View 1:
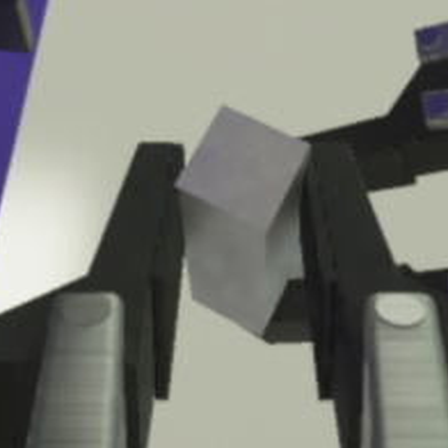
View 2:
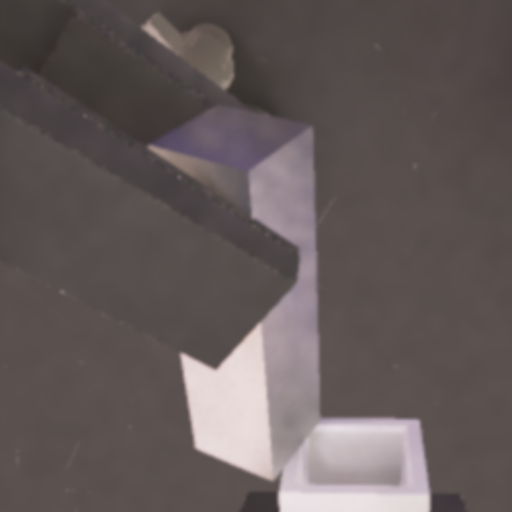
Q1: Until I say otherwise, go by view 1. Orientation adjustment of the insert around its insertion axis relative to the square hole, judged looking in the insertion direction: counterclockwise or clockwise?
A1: counterclockwise
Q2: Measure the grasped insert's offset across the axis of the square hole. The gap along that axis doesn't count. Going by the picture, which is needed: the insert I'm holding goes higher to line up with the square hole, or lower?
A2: higher
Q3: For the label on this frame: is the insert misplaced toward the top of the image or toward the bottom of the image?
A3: Bottom
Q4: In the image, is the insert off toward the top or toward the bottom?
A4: Bottom
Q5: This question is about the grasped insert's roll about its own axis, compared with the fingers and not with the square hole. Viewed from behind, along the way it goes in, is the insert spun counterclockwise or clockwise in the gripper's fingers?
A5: clockwise
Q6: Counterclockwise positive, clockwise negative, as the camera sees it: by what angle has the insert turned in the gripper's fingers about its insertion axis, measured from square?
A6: -27°
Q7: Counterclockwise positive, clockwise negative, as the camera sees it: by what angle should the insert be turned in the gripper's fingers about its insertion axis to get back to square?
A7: 27°
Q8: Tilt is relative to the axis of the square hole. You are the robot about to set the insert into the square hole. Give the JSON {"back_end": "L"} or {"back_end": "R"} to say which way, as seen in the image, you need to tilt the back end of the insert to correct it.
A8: {"back_end": "L"}
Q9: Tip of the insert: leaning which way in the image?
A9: Left
